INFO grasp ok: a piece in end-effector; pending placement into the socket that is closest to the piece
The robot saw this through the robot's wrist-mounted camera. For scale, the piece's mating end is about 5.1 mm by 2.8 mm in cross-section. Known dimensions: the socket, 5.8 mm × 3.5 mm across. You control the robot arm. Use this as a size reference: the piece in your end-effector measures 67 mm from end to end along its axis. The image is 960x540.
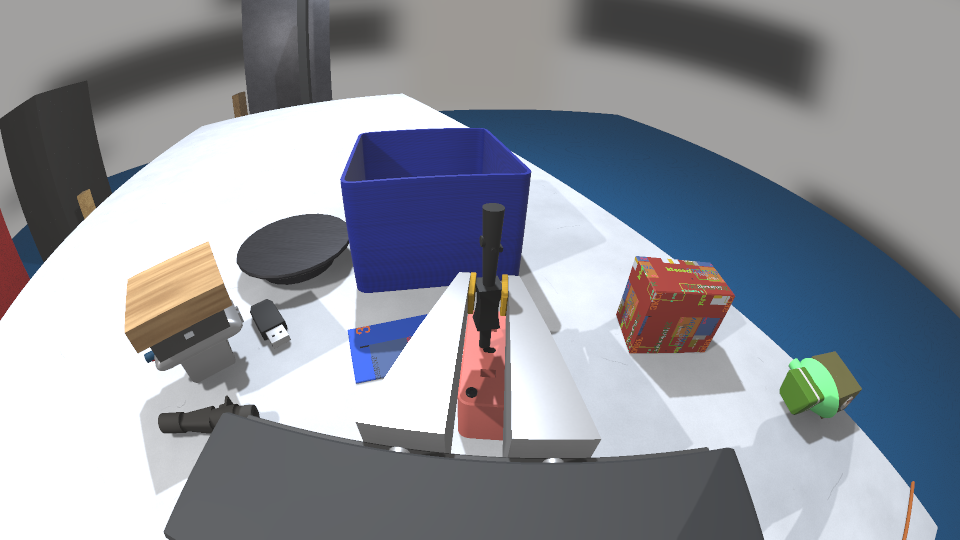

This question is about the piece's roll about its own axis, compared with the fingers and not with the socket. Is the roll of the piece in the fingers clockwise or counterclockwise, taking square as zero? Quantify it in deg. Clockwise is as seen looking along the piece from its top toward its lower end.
Can't tell exactly from this view: probably between 13° counterclockwise and 42° counterclockwise. I'd look again from closer, or from another side.
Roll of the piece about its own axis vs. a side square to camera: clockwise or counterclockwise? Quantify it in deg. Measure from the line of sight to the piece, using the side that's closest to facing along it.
Unclear from this view: probably between 13° counterclockwise and 42° counterclockwise. A closer look or another angle would help.
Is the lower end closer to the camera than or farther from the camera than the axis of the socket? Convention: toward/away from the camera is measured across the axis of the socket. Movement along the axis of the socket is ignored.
Farther
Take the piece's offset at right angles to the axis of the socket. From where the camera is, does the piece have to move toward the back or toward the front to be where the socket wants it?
front
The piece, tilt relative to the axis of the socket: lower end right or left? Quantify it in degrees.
0°
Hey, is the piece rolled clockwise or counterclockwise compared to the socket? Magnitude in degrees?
Unclear from this view: somewhere between 5° counterclockwise and 34° counterclockwise. A closer look or another angle would help.
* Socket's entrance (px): (489,349)
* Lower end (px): (484,345)
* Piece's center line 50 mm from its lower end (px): (491,249)
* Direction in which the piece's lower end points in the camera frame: [-0.04, 0.84, 0.54]
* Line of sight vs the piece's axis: 45°
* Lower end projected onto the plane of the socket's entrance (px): (484,347)
